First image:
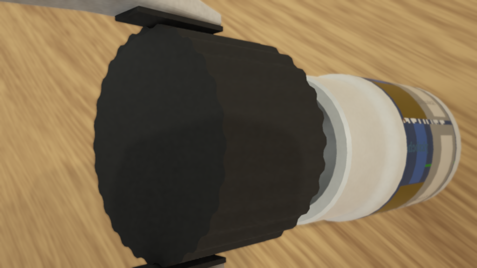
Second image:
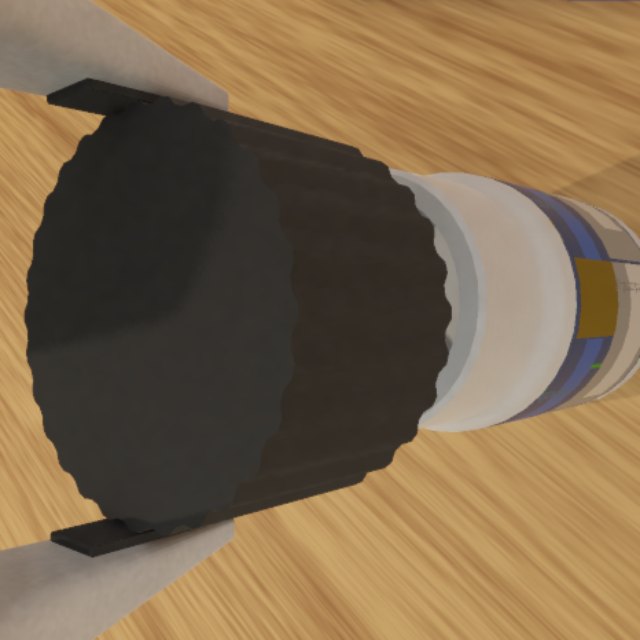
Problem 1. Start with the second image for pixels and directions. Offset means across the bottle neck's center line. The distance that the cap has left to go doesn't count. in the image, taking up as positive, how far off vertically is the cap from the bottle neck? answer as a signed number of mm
-1.7 mm
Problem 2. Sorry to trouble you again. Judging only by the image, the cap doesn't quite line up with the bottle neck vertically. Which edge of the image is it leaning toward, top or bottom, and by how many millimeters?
Bottom, 1.7 mm
